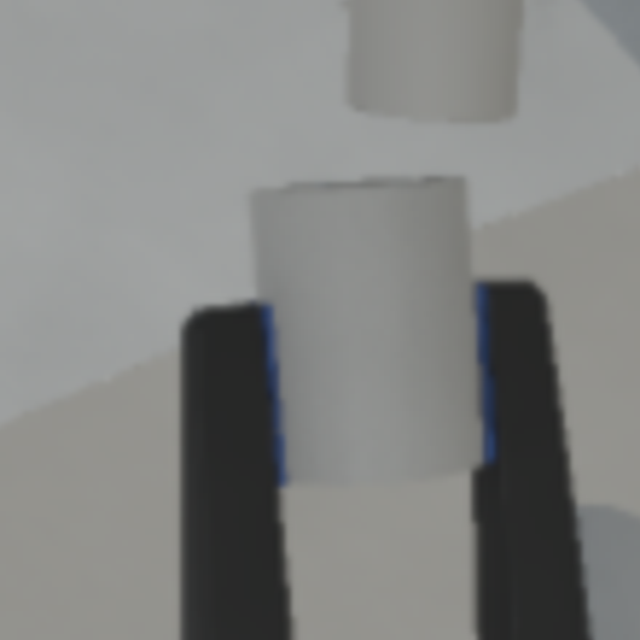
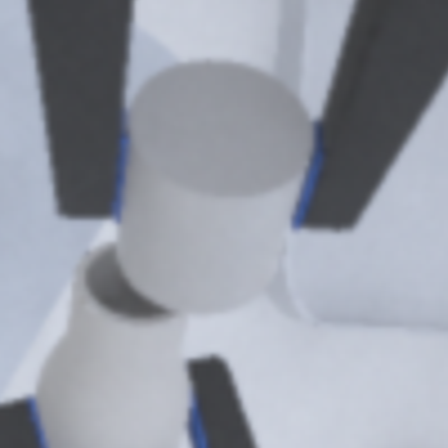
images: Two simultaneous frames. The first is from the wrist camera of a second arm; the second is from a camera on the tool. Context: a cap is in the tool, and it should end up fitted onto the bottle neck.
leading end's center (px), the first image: [356, 182]
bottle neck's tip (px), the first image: [430, 111]
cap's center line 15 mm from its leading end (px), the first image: [368, 351]
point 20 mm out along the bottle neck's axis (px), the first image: [417, 329]
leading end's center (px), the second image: [196, 249]
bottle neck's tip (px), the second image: [134, 281]
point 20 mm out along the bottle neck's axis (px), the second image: [156, 168]
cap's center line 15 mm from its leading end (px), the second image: [210, 179]
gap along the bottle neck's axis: 6.5 mm
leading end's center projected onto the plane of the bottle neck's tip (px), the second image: [188, 283]
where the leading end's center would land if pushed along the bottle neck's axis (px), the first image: [359, 109]
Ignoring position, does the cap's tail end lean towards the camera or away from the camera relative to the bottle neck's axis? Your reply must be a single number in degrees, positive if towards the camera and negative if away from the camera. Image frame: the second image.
10.4
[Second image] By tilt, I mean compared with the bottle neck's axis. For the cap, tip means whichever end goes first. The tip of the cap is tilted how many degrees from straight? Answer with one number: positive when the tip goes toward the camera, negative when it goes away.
-10.4°
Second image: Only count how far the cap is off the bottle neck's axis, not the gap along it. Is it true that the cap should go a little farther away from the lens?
No
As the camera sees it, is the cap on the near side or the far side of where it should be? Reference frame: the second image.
the far side
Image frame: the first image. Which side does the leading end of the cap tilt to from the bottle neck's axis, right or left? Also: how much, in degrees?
7.2° left
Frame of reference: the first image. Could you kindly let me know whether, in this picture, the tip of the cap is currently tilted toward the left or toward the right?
The tip is tilted toward the left.
